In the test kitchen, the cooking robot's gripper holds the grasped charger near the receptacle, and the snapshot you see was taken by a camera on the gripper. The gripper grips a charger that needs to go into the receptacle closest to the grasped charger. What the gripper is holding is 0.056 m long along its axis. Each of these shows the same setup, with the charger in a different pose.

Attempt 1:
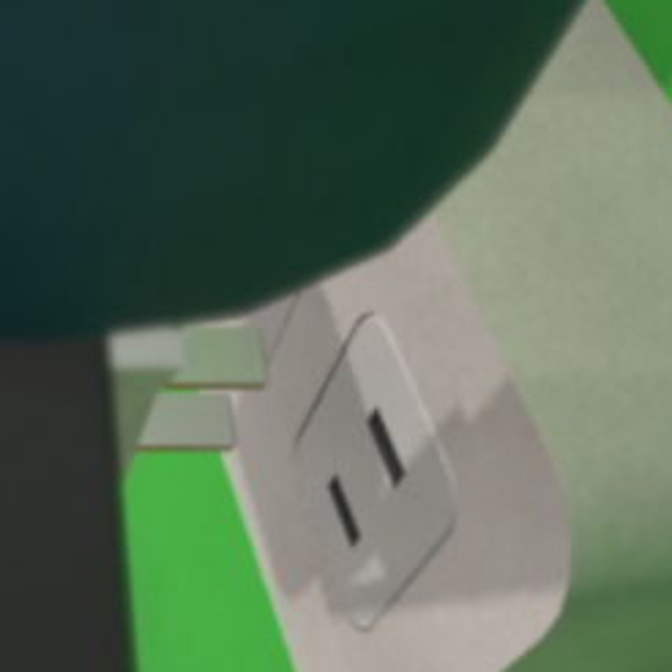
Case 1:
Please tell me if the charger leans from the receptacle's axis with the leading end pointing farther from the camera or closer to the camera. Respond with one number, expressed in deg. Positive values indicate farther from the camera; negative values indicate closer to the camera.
-5
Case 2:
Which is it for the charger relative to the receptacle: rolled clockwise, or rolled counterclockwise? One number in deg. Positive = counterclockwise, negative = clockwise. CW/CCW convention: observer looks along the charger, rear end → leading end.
-3
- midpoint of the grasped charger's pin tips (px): (247, 392)

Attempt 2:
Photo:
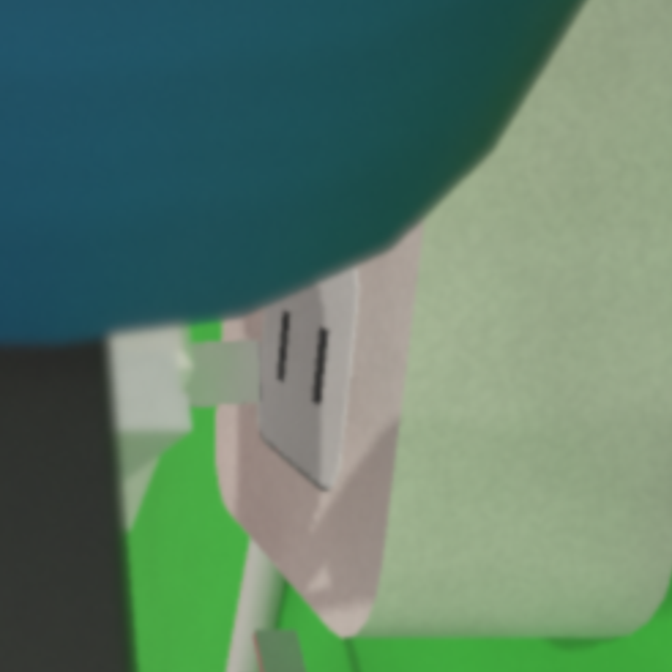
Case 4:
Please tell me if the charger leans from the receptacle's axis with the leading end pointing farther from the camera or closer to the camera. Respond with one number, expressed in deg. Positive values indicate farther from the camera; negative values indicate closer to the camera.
8
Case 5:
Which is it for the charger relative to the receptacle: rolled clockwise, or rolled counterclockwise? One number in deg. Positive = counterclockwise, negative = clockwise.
13
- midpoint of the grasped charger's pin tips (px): (234, 375)

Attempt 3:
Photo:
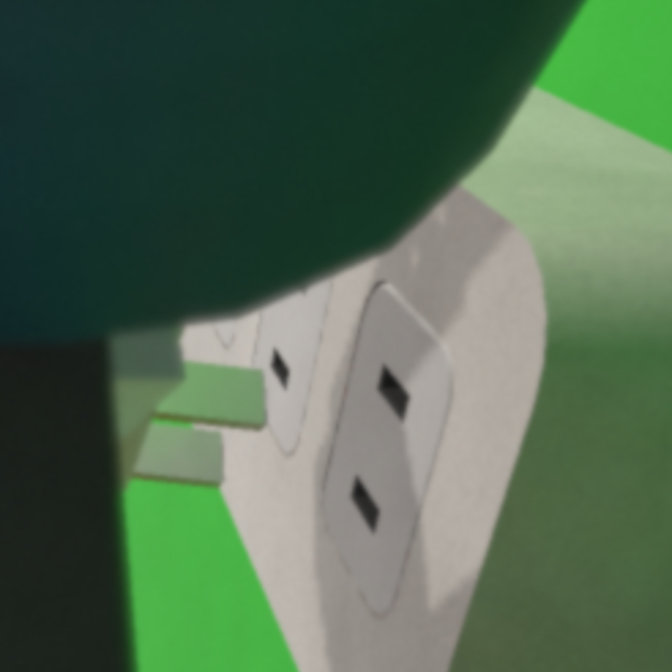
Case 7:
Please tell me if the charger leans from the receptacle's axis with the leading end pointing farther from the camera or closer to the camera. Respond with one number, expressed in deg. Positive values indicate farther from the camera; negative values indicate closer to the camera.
2
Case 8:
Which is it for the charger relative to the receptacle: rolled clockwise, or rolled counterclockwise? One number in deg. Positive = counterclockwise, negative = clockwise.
-34
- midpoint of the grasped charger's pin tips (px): (242, 431)

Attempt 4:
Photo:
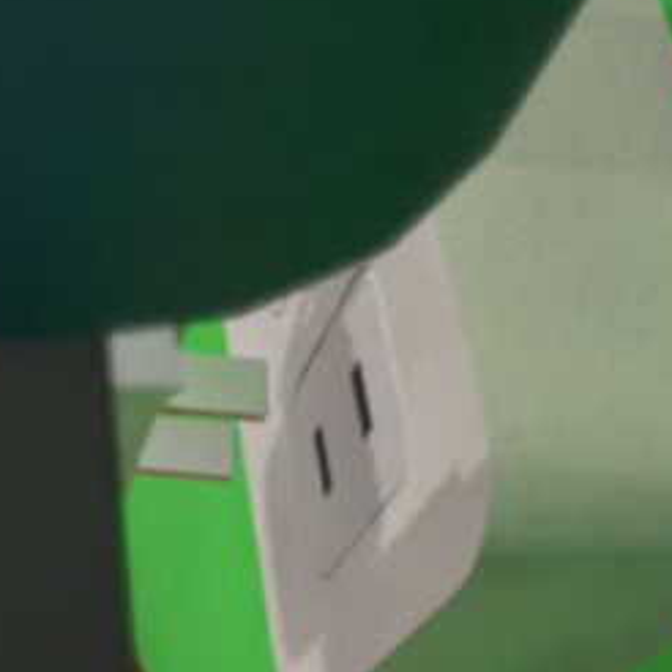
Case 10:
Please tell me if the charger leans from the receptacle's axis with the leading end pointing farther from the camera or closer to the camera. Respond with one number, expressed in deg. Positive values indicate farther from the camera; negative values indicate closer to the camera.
-3
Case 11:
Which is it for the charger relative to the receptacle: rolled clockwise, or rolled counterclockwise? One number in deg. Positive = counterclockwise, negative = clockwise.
0
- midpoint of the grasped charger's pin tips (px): (250, 423)
